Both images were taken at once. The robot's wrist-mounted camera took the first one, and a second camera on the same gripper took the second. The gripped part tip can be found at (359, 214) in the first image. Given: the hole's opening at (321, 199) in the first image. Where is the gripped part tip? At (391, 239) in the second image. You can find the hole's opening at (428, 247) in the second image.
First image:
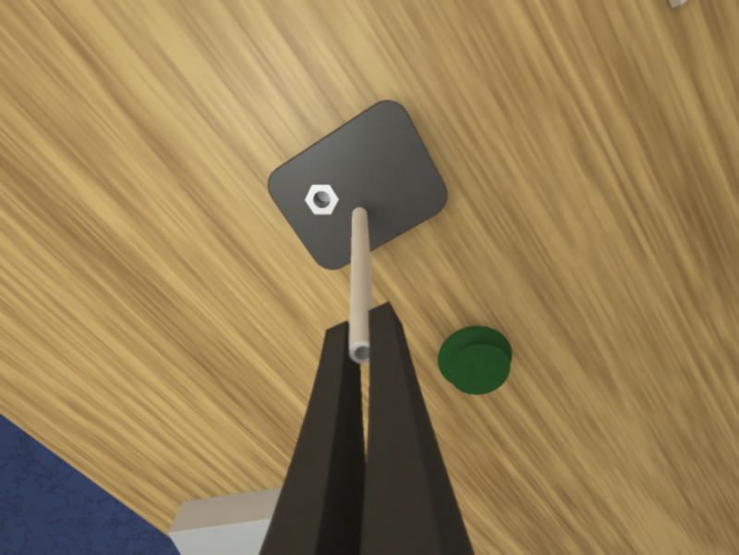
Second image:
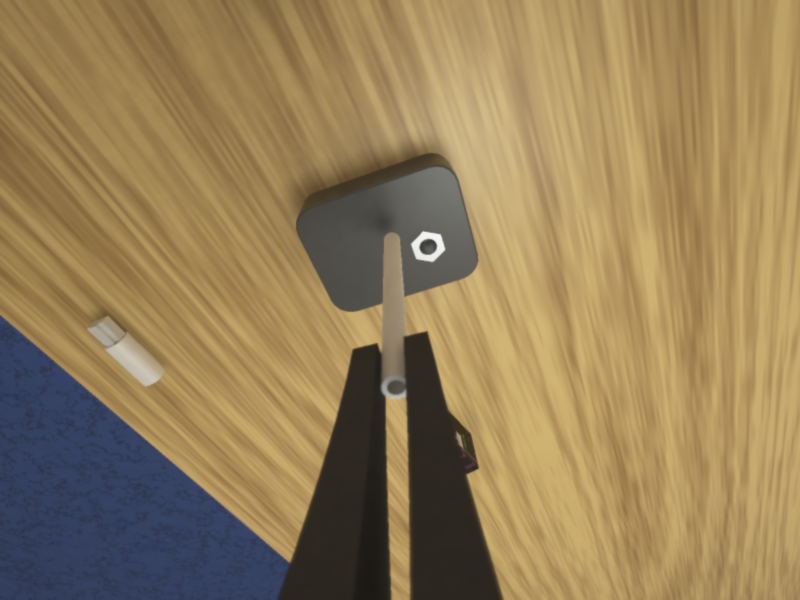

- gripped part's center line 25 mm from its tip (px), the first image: (360, 232)
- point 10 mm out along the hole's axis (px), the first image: (319, 203)
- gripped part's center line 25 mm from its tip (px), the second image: (392, 258)
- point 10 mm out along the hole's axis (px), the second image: (430, 255)
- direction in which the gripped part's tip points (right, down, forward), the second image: [-0.03, -0.45, 0.89]
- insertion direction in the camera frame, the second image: [-0.05, -0.53, 0.84]
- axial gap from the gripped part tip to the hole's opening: 11.6 mm
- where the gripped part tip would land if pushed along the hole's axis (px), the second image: (391, 230)
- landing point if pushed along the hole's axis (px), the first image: (360, 209)
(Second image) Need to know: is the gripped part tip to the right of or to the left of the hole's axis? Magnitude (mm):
17.4 mm left
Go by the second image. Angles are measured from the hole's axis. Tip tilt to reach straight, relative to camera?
6° toward the camera.
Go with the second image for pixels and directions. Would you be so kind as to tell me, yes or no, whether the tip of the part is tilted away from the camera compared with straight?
Yes
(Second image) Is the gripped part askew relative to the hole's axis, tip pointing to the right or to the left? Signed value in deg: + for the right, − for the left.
0
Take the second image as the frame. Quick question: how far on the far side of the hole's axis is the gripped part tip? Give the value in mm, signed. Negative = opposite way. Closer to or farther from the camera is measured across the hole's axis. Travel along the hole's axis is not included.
-12.7
